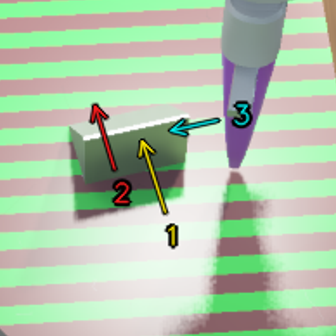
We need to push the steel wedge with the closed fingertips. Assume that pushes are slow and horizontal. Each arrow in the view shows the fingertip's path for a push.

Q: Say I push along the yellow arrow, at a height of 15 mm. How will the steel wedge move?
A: It slides, and turns counterclockwise by about 30° (seen from above).

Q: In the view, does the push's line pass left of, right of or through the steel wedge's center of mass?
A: Right of it

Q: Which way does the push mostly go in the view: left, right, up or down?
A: up

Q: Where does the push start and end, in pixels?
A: From (165, 212) to (142, 141)
